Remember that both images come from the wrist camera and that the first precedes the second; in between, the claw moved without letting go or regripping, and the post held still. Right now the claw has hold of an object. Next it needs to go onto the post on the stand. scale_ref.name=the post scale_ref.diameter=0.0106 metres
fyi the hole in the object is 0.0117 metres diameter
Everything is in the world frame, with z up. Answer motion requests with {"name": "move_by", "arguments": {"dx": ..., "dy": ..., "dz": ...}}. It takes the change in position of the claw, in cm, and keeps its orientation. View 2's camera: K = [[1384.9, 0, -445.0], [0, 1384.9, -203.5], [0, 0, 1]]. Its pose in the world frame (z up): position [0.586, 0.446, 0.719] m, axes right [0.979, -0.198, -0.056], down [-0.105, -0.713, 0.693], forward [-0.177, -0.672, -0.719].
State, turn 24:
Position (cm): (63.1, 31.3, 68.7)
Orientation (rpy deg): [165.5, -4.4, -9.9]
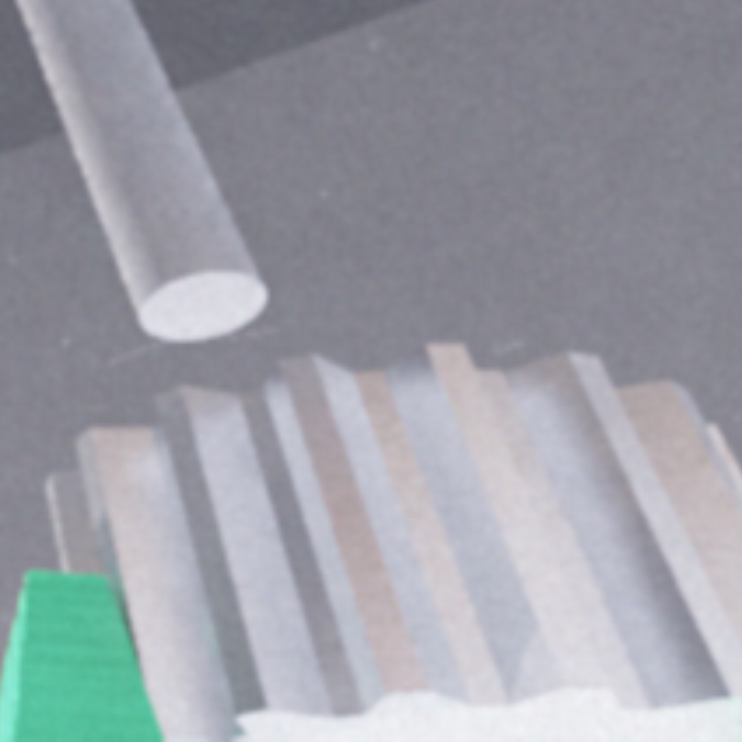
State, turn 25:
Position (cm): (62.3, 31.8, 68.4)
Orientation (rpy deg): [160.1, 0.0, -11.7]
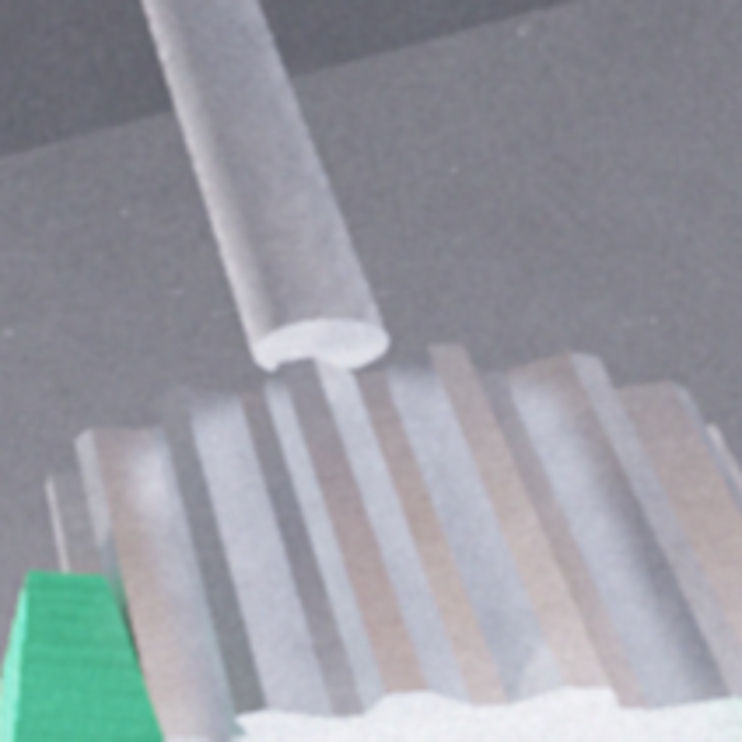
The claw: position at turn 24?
(63.1, 31.3, 68.7)
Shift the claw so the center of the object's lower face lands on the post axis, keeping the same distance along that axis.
{"name": "move_by", "arguments": {"dx": 0.0, "dy": 0.0, "dz": 0.0}}
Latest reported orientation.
[160.1, 0.0, -11.7]
